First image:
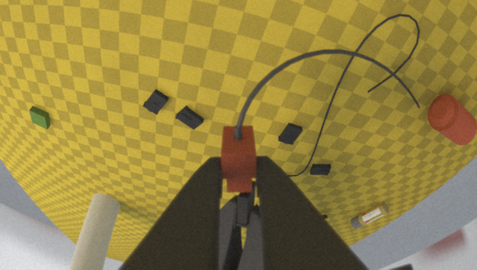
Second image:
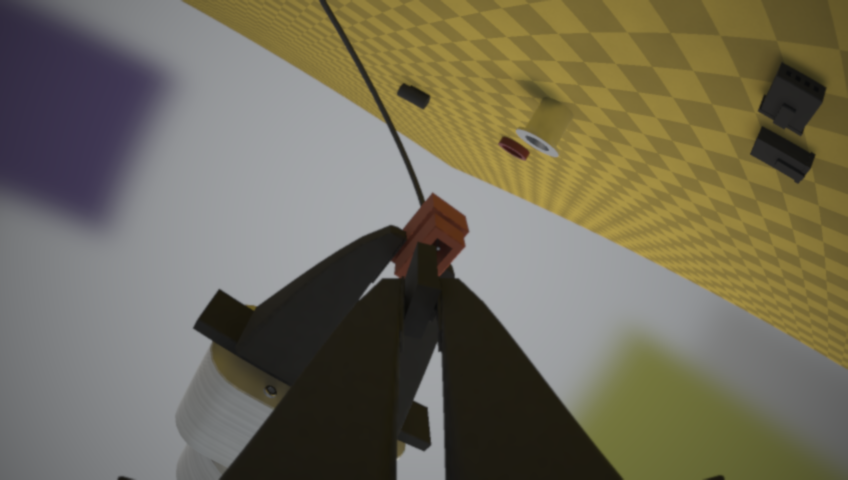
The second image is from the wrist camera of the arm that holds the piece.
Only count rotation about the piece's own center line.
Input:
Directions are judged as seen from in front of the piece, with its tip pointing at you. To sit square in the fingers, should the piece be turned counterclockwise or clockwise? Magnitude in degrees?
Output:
17 degrees clockwise
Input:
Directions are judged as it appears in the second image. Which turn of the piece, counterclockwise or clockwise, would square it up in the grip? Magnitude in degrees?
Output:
17 degrees counterclockwise
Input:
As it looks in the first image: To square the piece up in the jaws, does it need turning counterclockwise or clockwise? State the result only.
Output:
Clockwise
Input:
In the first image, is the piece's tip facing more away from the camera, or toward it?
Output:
Toward
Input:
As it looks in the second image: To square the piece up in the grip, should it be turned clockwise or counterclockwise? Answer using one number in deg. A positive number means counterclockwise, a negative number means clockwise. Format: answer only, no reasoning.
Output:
17
